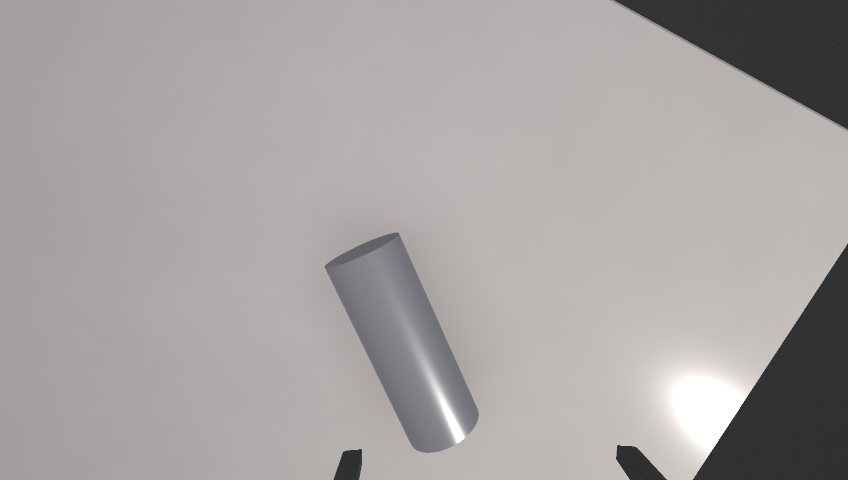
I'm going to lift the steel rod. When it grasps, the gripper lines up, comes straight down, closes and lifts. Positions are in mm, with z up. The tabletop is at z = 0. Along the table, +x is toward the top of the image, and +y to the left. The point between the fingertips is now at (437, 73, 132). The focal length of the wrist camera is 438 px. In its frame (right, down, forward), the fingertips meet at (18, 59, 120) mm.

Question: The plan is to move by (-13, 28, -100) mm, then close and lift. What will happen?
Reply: It slips out of the fingers as they lift.

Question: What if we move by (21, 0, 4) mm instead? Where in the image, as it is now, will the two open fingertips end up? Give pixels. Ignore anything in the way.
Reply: (358, 390) and (629, 387)

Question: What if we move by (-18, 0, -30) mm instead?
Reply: (373, 443) and (573, 440)

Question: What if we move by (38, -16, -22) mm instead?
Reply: (418, 296) and (643, 294)
